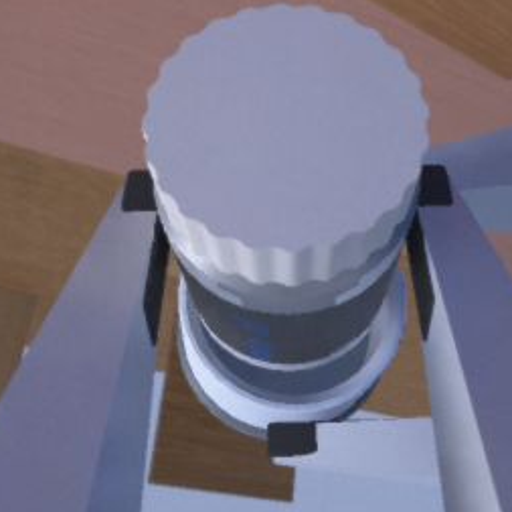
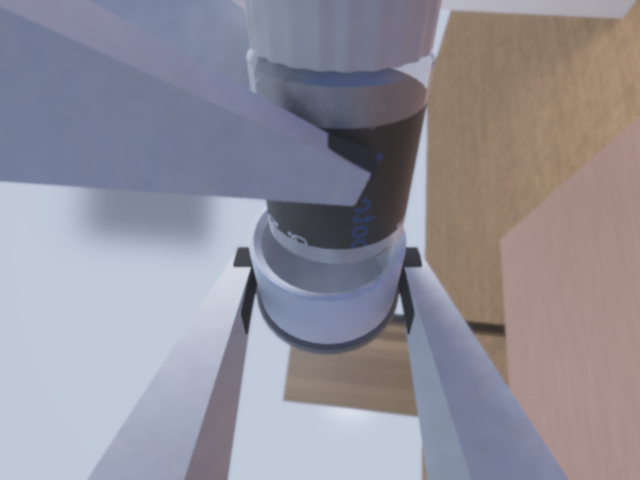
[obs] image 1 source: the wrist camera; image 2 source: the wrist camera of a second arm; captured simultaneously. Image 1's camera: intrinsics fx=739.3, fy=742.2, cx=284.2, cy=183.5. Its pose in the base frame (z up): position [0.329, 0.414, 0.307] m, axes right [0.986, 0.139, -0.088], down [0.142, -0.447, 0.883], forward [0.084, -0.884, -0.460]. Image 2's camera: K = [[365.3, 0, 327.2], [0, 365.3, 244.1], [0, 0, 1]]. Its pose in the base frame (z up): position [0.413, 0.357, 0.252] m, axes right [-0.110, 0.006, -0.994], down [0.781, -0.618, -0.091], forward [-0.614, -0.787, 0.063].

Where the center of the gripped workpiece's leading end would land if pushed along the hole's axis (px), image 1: (286, 281)
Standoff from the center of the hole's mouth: 3.6 mm
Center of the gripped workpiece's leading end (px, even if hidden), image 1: (288, 275)
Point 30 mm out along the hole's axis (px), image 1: (312, 235)
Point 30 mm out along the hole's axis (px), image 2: (327, 143)
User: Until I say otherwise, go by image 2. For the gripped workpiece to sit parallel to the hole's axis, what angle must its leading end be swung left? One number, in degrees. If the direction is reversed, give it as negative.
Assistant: 0
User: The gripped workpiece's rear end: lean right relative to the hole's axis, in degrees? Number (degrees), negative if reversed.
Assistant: 0
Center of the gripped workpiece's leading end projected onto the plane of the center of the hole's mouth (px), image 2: (335, 229)
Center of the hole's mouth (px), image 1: (294, 293)
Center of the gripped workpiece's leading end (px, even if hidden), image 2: (336, 221)
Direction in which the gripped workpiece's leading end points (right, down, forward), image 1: [0.01, 0.45, 0.89]
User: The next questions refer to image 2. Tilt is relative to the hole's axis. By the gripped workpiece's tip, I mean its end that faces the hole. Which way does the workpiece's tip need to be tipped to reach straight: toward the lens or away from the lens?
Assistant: Away from the lens, by 5°.
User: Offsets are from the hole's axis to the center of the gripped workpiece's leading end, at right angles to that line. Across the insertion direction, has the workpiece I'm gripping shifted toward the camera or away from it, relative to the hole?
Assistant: It has shifted away from the camera.
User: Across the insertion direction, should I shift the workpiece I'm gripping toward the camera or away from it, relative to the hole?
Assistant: I should shift it toward the camera.
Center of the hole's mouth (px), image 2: (327, 233)
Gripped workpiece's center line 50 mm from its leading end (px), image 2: (341, 18)
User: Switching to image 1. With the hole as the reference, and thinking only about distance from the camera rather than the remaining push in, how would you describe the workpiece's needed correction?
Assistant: Closer to the camera
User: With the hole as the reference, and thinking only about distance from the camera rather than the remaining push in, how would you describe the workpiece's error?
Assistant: Further from the camera than the target
